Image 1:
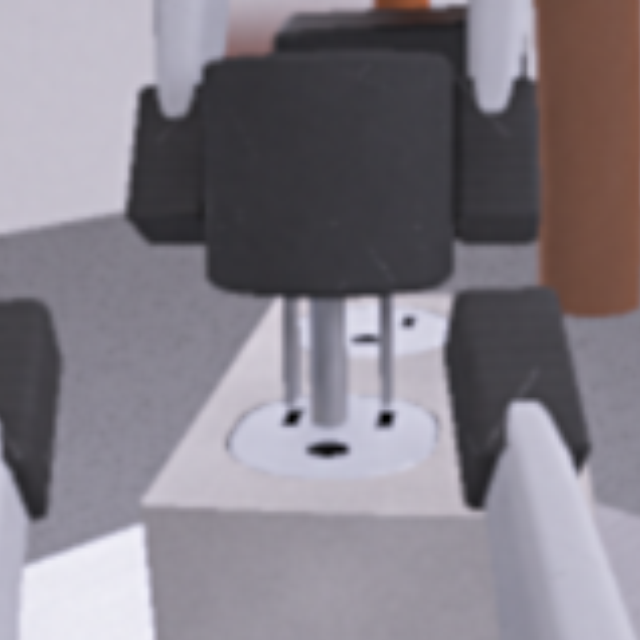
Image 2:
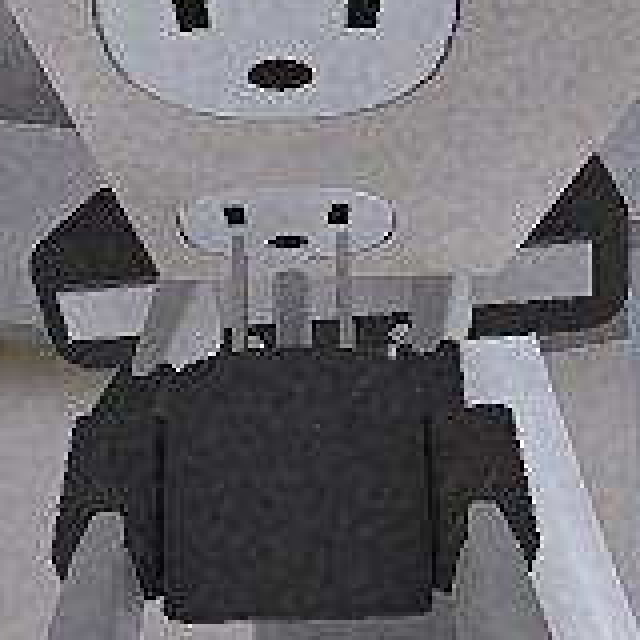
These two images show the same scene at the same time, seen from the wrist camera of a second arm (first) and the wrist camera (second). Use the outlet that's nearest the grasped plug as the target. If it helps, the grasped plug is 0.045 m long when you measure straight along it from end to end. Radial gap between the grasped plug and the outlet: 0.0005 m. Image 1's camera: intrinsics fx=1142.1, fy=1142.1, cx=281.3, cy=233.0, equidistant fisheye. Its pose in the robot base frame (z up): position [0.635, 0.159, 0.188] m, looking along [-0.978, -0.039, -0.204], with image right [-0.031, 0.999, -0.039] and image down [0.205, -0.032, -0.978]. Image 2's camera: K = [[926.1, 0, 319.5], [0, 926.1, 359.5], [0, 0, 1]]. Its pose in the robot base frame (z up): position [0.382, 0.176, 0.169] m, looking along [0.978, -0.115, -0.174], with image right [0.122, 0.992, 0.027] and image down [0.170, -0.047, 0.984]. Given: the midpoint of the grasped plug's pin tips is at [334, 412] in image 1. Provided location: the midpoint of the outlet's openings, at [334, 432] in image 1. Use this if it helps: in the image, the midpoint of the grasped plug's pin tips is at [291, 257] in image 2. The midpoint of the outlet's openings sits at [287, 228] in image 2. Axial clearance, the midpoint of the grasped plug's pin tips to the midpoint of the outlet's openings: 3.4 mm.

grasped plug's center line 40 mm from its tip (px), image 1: [330, 100]
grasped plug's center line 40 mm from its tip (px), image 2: [298, 574]
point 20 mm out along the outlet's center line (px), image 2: [290, 382]
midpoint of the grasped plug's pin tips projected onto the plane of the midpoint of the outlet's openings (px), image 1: [335, 437]
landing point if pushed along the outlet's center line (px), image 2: [290, 232]
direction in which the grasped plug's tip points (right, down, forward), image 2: [-0.03, -0.96, 0.29]
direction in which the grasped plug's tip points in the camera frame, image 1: [0.02, 1.00, 0.09]
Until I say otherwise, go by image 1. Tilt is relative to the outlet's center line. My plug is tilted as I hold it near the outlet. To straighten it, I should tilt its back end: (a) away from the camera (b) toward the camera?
b
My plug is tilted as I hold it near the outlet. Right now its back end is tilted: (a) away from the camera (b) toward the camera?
a
